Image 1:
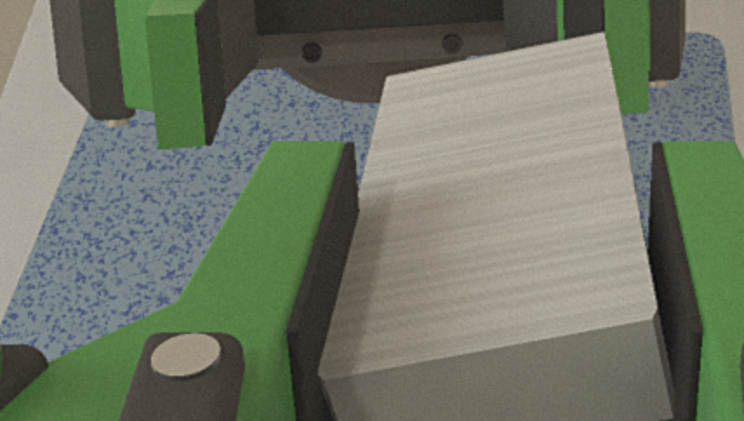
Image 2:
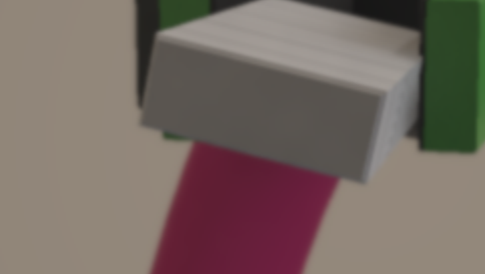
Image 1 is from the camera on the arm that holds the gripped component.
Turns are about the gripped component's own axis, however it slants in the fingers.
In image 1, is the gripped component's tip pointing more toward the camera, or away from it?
away
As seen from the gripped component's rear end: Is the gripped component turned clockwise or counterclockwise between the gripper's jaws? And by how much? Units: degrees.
counterclockwise, 12.2°
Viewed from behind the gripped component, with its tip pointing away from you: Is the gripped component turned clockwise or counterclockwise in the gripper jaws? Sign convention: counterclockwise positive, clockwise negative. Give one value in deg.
+12.2
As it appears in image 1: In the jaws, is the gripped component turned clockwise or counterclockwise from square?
counterclockwise
